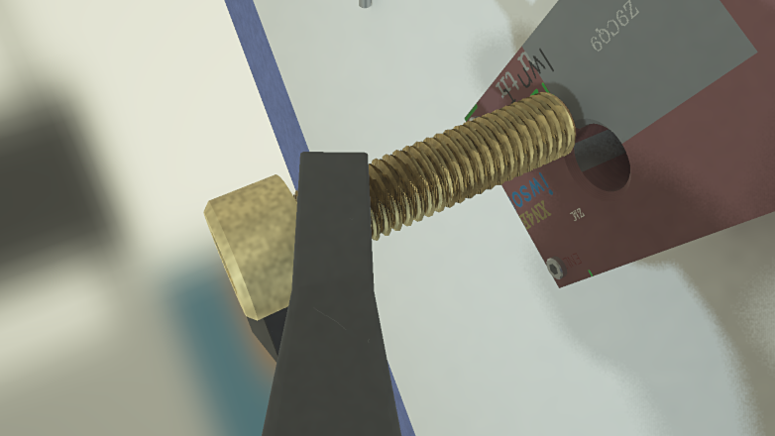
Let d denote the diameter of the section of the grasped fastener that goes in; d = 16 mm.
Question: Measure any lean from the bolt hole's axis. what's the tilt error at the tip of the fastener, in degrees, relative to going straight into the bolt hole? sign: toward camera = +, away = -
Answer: +2°

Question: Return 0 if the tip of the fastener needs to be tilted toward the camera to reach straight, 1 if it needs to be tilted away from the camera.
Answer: 1

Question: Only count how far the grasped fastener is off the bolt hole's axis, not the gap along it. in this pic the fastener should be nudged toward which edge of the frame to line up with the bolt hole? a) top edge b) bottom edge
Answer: b

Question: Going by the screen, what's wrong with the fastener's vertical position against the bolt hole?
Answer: It's high
